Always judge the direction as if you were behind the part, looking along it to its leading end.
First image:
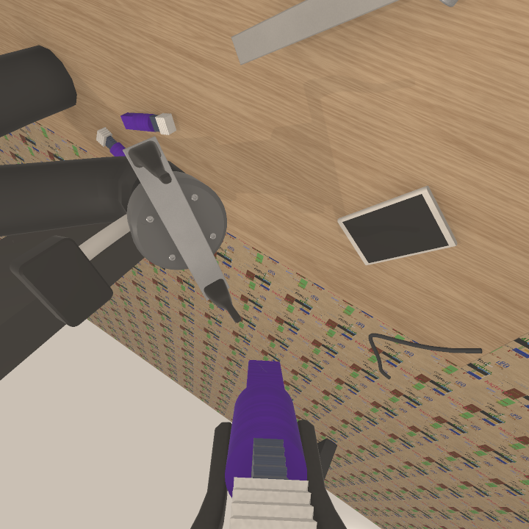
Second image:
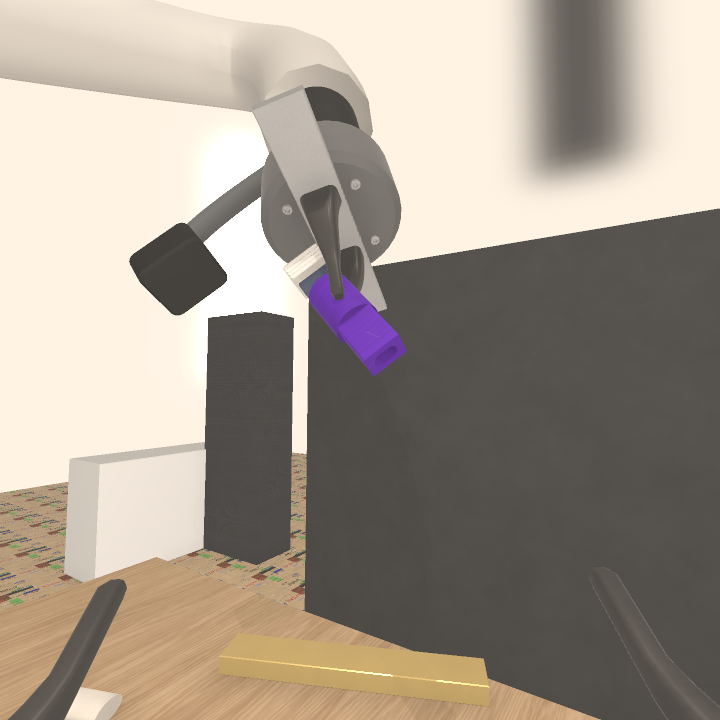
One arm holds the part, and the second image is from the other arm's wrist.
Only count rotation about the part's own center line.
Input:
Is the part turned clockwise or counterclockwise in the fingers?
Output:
clockwise

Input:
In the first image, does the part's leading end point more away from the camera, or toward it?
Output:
away
